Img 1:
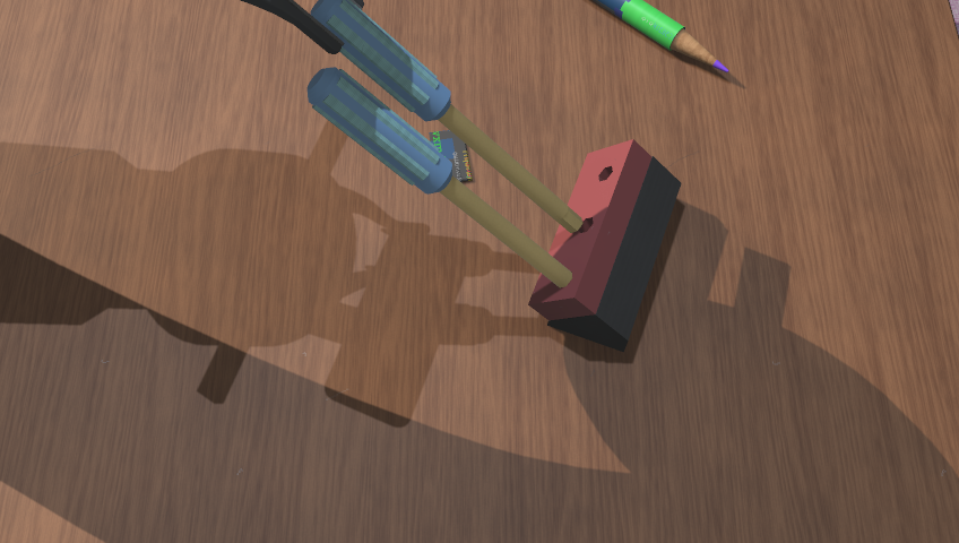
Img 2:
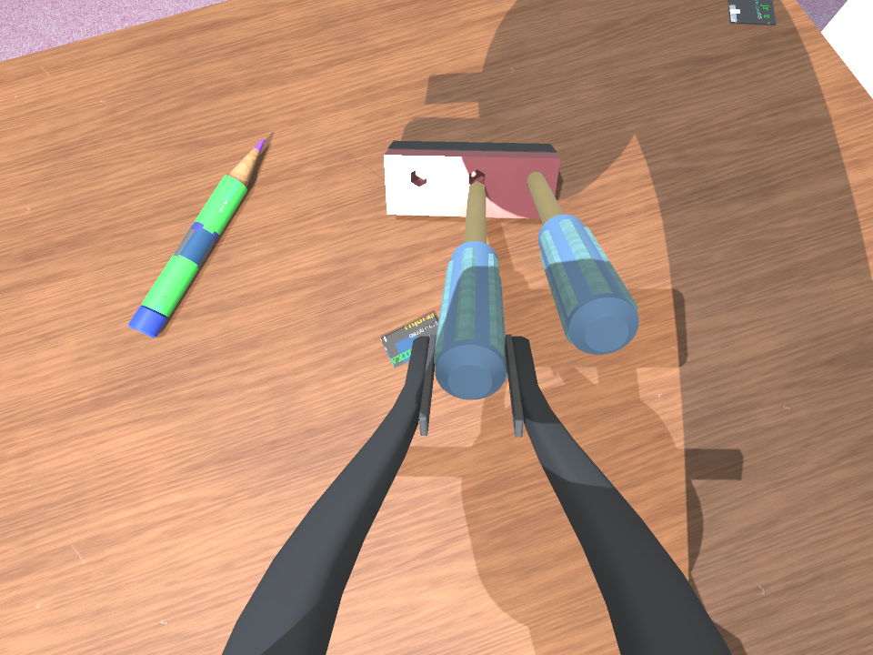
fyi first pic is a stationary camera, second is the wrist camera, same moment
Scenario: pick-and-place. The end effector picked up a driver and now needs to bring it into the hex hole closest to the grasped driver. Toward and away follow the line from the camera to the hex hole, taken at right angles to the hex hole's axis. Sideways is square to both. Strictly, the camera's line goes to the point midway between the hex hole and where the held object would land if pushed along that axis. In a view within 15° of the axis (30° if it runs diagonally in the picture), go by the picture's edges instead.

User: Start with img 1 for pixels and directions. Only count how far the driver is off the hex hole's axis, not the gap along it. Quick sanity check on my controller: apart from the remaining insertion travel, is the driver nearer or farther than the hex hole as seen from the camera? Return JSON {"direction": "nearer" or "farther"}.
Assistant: {"direction": "farther"}
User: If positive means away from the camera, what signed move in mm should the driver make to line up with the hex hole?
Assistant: -3 mm
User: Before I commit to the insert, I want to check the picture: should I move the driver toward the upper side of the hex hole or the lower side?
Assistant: Move it toward the upper side in the picture.
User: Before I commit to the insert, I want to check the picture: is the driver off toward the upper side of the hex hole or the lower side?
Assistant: It's off toward the lower side in the picture.
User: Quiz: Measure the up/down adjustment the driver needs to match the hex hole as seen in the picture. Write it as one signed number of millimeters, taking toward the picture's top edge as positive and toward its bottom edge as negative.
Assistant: +3 mm
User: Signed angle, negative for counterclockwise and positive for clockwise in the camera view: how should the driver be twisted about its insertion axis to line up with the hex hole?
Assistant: 6°
